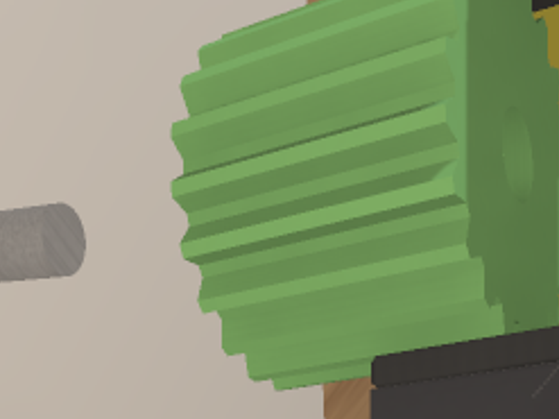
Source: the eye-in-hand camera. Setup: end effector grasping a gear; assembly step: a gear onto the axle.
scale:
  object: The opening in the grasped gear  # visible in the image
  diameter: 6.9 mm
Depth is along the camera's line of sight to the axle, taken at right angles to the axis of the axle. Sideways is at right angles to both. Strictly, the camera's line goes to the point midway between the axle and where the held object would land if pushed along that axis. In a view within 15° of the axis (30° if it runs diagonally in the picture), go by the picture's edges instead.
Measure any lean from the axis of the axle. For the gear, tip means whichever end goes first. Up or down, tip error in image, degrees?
Down 6°

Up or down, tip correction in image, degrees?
Up 6°
